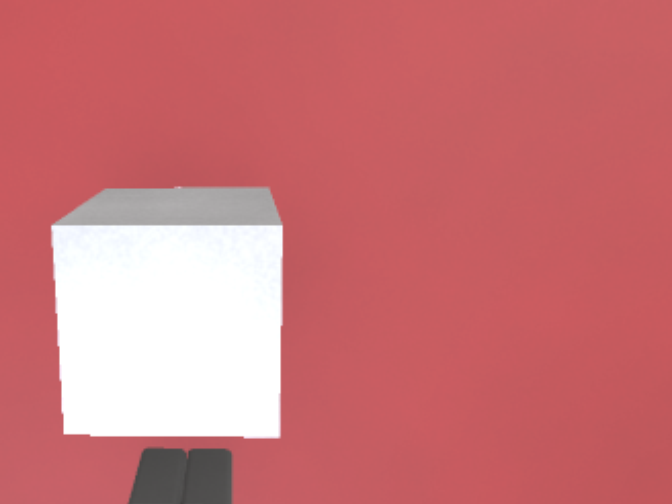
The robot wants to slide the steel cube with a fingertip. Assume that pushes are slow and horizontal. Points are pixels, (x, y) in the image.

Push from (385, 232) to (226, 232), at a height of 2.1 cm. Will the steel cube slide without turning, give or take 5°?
No.
